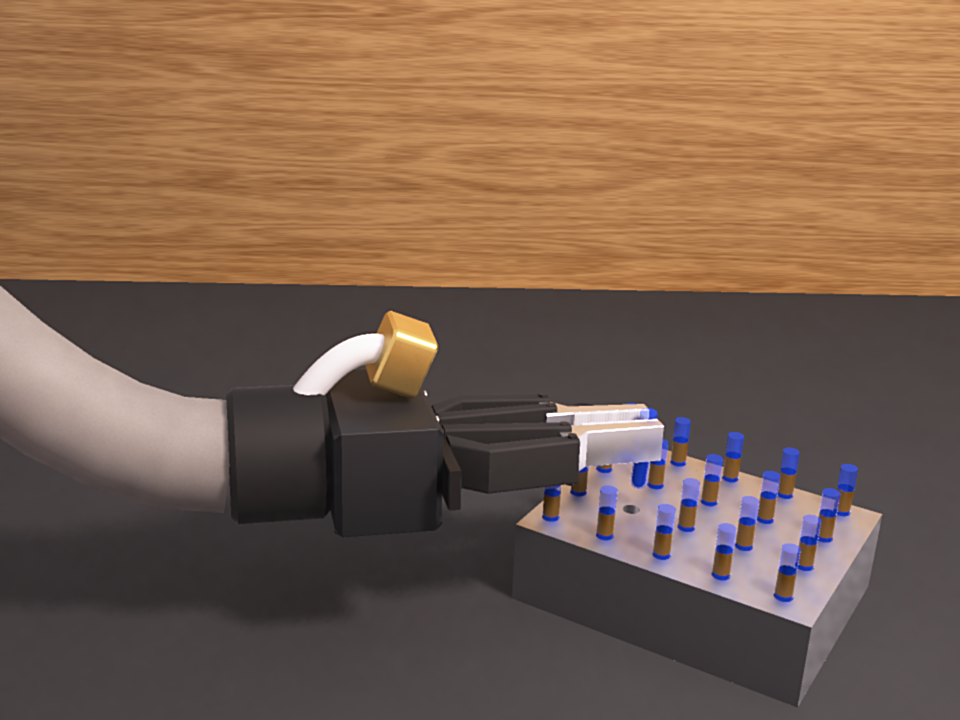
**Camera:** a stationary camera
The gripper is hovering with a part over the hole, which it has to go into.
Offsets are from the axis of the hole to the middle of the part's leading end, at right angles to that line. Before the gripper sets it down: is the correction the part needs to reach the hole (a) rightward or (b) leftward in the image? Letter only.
b

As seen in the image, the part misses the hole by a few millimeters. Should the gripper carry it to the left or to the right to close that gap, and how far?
To the left, 2 mm

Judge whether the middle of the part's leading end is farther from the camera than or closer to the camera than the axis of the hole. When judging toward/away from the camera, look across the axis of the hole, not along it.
farther

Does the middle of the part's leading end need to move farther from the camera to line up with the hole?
no

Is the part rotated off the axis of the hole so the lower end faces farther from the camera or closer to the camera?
farther

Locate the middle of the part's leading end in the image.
(637, 487)

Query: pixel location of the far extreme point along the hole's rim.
(631, 505)

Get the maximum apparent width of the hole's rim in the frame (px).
18

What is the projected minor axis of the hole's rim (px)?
9

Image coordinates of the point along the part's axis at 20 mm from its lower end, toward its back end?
(642, 457)

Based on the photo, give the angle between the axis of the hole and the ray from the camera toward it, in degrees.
60

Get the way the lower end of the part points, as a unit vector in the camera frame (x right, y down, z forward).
[-0.05, 0.83, 0.55]

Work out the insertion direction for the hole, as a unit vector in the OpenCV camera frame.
[-0.04, 0.91, 0.41]

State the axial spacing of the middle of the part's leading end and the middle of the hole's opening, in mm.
11

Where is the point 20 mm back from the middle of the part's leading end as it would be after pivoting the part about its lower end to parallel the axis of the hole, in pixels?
(640, 454)

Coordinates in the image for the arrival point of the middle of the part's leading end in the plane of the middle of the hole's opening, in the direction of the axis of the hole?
(635, 505)
